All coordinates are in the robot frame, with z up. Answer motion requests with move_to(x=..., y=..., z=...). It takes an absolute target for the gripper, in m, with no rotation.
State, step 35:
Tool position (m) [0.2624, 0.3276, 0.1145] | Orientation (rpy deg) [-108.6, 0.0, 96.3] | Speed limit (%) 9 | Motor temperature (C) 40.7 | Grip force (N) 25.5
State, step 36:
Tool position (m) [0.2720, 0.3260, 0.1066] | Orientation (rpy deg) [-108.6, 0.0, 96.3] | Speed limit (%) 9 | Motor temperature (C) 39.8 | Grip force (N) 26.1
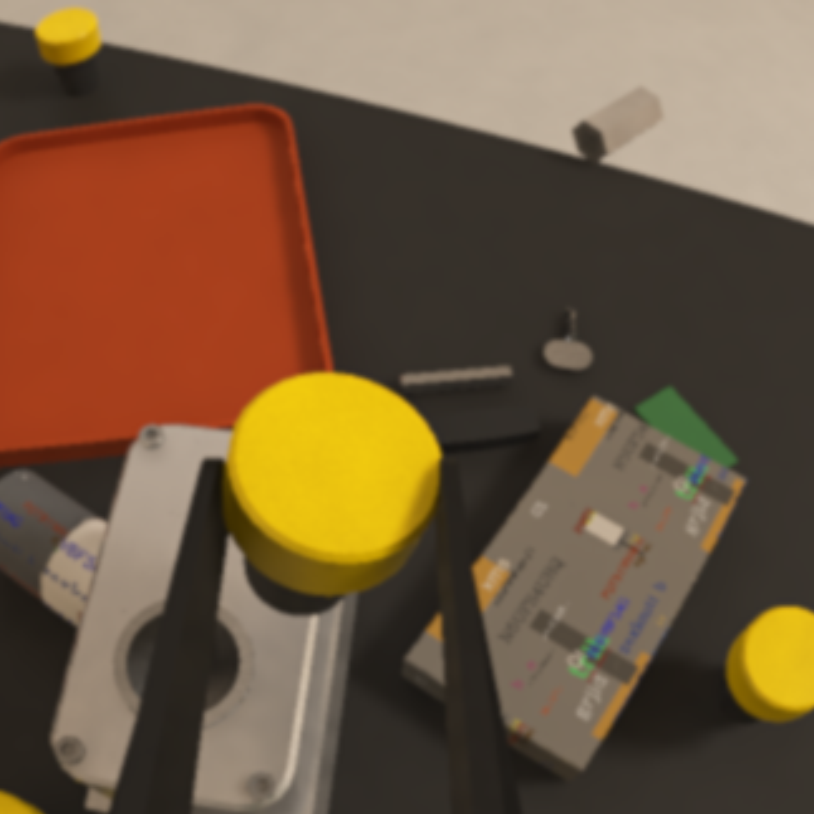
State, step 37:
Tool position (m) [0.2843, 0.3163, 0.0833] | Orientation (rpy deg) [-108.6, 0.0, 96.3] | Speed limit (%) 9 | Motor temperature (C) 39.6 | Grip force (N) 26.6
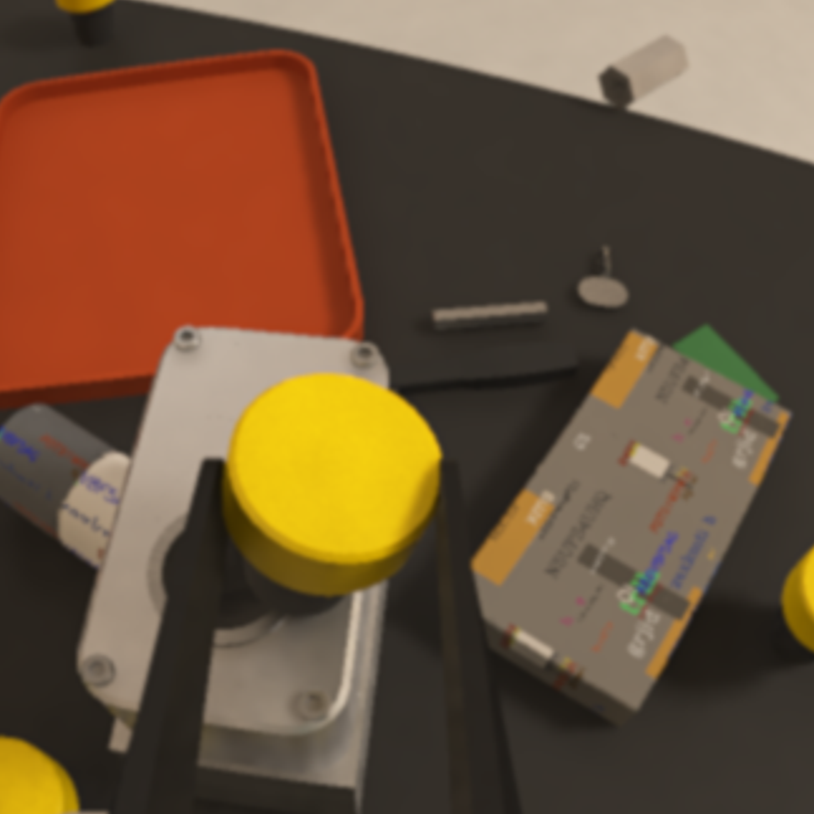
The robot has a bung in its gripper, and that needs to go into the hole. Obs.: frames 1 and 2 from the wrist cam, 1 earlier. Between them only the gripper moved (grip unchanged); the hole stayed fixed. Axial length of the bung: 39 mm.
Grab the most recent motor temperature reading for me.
39.6 C
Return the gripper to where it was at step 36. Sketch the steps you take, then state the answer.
Now at [0.2843, 0.3163, 0.0833]
Move by [-0.0123, 0.0097, 0.0233]
x: 0.2843 - 0.0123 = 0.2720
y: 0.3163 + 0.0097 = 0.3260
z: 0.0833 + 0.0233 = 0.1066
Answer: move_to(x=0.2720, y=0.3260, z=0.1066)
